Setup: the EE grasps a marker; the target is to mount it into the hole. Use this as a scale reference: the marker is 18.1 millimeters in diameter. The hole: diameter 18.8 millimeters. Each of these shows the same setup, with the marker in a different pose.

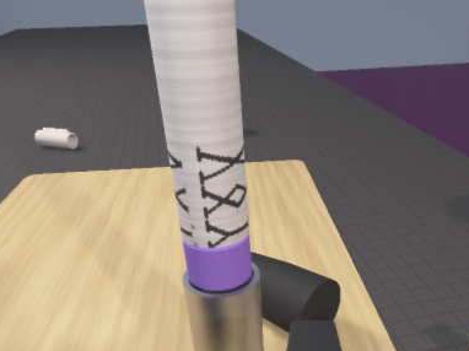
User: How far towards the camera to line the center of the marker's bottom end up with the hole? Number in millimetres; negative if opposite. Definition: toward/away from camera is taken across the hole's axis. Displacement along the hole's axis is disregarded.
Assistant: 0

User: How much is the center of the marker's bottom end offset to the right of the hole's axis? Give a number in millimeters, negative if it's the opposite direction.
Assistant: 0

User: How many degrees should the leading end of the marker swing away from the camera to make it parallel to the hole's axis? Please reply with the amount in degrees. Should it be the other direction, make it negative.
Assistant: +0.3

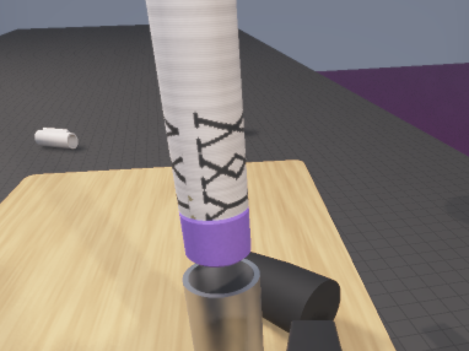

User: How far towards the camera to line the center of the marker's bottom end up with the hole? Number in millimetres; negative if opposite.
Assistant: 0

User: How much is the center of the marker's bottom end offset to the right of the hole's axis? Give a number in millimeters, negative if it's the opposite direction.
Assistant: 0

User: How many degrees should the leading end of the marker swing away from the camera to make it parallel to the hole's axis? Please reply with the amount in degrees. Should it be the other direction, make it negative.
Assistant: 0.0
